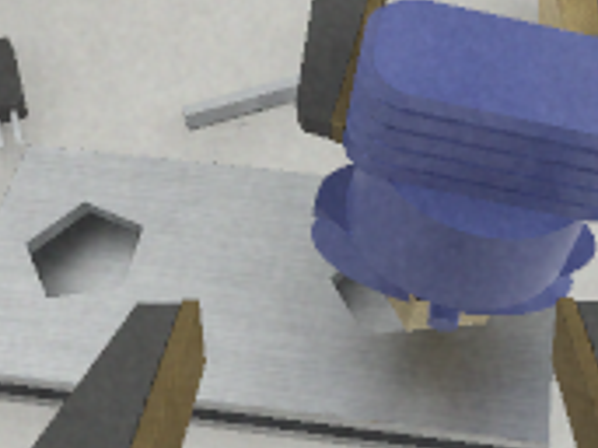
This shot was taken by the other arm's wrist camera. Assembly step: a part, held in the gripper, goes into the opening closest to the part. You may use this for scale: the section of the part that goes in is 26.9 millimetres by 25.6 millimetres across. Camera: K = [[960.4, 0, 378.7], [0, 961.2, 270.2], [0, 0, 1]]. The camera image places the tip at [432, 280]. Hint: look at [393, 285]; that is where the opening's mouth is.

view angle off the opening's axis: 32°
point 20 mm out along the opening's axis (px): [392, 233]
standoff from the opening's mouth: 12.5 mm
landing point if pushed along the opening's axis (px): [431, 311]
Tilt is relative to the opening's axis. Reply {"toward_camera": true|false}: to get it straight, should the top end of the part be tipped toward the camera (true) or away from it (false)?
{"toward_camera": false}
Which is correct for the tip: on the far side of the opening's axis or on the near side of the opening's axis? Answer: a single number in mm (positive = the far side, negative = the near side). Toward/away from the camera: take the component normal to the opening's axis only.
-6.4
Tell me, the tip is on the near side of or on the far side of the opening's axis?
near side
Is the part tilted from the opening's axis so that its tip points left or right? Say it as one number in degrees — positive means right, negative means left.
-10
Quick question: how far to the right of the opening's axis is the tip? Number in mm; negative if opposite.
8.5
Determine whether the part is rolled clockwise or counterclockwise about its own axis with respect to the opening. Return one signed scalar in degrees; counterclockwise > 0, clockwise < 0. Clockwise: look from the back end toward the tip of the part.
1
